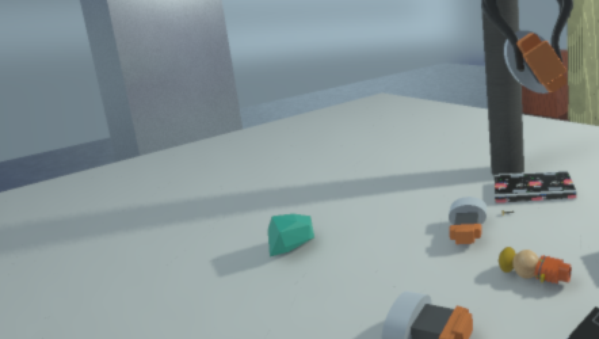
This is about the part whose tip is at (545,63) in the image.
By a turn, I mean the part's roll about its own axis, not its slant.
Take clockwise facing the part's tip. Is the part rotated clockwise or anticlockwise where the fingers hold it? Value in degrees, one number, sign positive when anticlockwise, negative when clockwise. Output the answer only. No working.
30
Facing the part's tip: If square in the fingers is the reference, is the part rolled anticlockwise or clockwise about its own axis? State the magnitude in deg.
30° anticlockwise
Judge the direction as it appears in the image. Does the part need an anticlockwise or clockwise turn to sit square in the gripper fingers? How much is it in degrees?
30° clockwise
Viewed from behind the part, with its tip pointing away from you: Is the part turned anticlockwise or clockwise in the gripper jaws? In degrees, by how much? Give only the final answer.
30° clockwise
